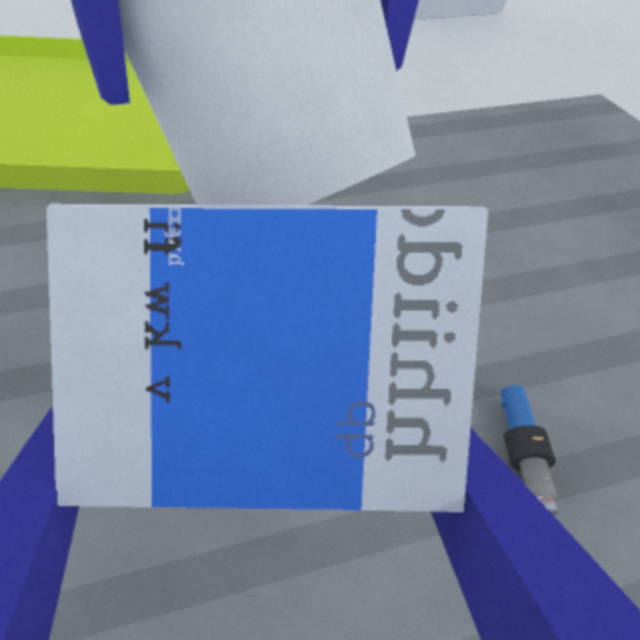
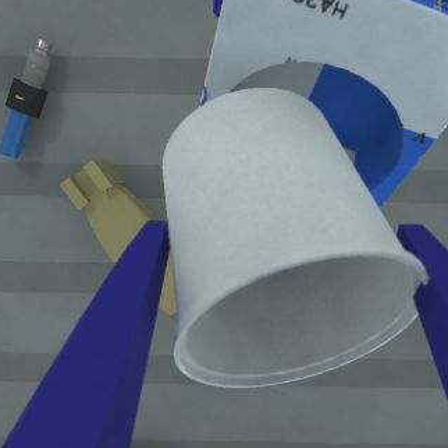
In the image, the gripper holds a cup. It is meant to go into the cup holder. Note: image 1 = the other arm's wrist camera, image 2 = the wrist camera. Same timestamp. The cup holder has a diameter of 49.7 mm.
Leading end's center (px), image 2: (248, 160)
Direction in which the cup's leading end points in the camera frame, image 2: [-0.23, -0.78, 0.58]
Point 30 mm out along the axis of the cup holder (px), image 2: (290, 231)
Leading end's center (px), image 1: (309, 200)

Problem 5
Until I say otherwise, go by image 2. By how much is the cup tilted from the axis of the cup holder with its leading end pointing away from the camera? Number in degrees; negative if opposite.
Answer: 5

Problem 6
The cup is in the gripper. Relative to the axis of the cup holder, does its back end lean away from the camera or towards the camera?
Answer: Towards
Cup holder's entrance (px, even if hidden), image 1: (245, 243)
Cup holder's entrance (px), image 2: (307, 142)
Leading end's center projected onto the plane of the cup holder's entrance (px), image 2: (255, 135)

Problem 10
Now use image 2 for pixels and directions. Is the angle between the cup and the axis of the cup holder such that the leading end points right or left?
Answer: Left
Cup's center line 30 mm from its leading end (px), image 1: (258, 55)
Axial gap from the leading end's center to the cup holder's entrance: 9 mm
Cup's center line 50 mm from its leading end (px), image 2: (304, 331)
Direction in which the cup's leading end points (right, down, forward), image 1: [0.39, 0.88, 0.26]
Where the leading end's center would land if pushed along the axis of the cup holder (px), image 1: (308, 245)
